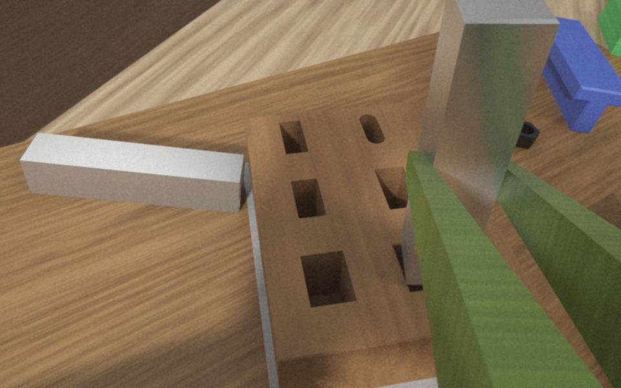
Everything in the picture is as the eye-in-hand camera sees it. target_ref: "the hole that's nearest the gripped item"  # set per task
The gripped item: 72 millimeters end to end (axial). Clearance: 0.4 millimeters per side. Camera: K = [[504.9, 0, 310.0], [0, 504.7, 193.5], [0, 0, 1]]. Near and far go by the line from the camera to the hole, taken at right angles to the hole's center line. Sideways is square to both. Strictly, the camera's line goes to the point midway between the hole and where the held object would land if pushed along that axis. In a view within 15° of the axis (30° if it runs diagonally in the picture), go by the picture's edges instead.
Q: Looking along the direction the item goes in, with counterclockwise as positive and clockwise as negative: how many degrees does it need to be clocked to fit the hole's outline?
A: 11°
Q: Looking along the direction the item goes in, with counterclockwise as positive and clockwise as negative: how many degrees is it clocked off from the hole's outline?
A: -11°
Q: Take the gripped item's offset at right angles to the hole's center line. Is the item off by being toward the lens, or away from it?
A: Toward the lens, 0.7 mm.
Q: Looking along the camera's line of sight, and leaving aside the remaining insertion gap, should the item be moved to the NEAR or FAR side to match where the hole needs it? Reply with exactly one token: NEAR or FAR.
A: FAR
